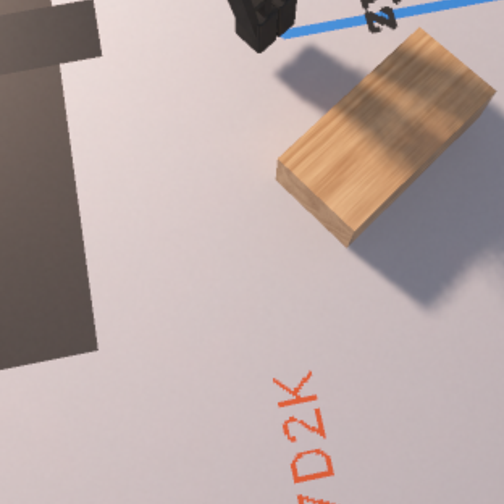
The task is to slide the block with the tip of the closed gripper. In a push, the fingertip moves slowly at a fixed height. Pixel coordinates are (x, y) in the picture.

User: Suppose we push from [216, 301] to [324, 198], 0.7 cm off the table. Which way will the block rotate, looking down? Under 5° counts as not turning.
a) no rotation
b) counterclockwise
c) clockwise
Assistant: a
